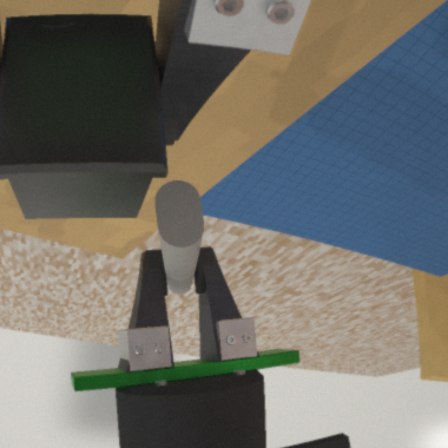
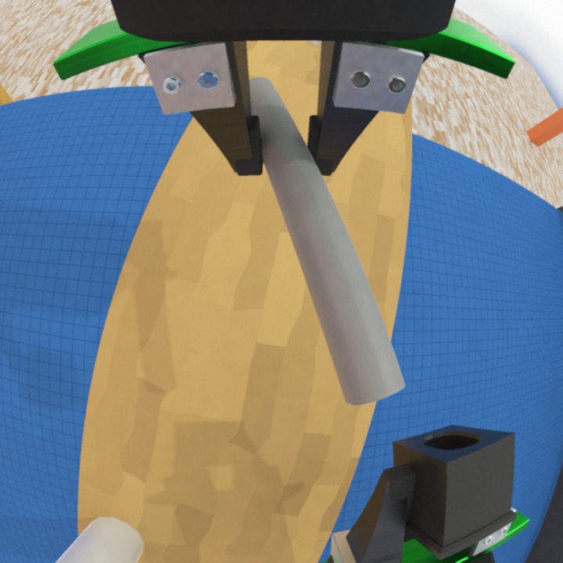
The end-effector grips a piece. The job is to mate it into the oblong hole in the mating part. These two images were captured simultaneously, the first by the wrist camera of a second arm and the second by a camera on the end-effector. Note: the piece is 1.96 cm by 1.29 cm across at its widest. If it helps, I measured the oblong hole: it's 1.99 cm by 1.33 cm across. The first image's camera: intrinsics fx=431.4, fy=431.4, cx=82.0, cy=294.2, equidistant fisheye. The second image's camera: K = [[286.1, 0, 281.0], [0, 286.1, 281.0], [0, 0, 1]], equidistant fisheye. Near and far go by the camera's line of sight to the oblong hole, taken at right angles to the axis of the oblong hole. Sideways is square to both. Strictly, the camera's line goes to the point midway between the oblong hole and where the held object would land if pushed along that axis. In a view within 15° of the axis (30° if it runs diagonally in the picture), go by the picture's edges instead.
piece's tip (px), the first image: [179, 213]
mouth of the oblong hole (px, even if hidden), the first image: [80, 154]
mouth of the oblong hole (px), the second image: [450, 439]
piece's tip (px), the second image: [373, 394]
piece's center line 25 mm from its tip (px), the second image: [341, 297]
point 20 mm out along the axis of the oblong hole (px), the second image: [445, 375]
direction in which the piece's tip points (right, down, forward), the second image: [0.29, 0.91, -0.31]
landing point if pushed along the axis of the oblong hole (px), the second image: [378, 470]
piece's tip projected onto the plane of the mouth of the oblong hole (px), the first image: [197, 186]
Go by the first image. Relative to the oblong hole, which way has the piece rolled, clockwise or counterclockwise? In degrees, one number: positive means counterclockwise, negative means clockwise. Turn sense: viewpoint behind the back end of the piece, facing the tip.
-4
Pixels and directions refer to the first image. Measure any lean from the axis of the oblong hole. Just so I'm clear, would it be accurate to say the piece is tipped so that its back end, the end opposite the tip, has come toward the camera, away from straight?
No
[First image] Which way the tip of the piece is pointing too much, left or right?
It points too much to the left.
